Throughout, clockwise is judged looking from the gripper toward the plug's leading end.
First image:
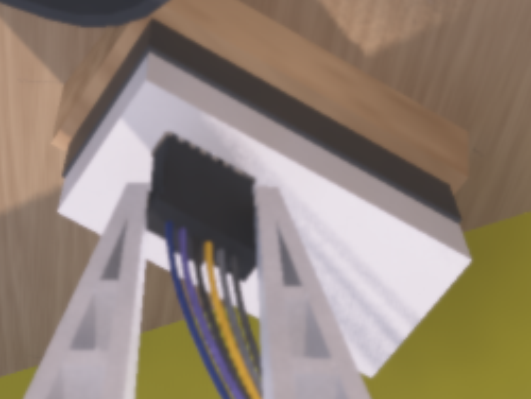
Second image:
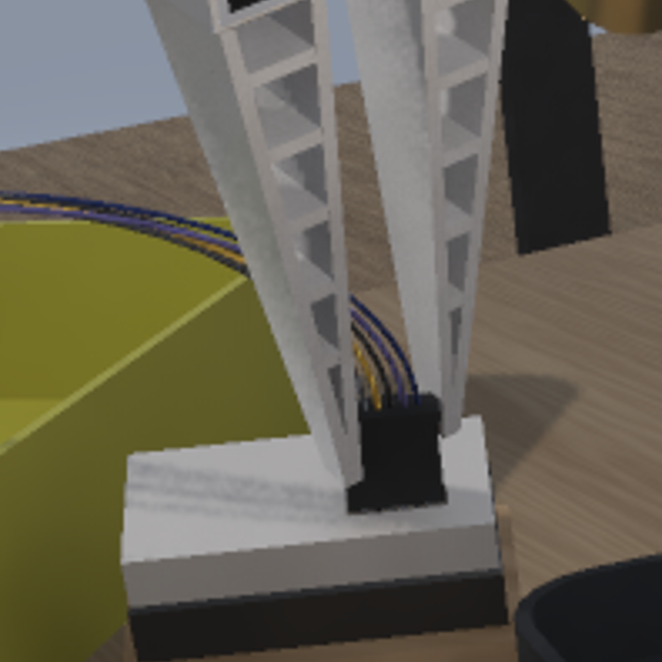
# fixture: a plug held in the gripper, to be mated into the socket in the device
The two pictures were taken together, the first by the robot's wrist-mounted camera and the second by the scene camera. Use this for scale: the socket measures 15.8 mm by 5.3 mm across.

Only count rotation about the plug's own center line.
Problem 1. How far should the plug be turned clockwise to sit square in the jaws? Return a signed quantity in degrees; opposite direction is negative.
-31
